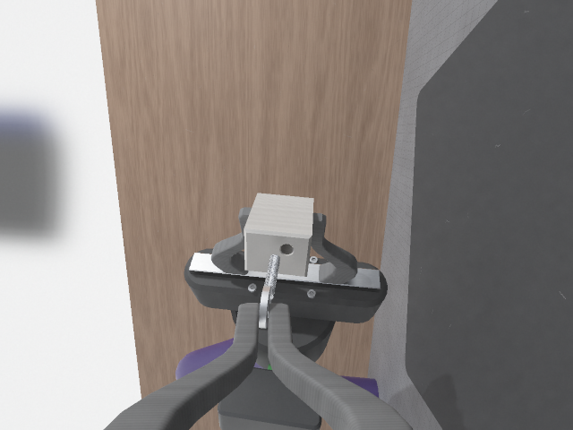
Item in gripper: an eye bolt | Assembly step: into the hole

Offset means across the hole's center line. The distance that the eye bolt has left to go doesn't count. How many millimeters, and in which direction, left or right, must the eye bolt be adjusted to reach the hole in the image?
3.8 mm, right
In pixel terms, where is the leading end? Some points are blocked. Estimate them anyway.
(275, 258)
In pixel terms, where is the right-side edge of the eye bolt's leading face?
(280, 259)
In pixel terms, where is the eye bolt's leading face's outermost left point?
(269, 257)
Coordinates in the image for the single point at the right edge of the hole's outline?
(293, 250)
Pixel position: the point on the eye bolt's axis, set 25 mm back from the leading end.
(265, 310)
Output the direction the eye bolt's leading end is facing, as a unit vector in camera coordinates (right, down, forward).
[0.09, -0.52, 0.85]
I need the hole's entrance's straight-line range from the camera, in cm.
12.2 cm
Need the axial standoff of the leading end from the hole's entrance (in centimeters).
0.57 cm
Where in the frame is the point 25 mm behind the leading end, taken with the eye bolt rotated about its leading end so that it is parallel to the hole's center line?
(265, 310)
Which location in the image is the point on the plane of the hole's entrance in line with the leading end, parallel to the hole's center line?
(277, 248)
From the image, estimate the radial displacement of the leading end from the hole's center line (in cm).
0.38 cm
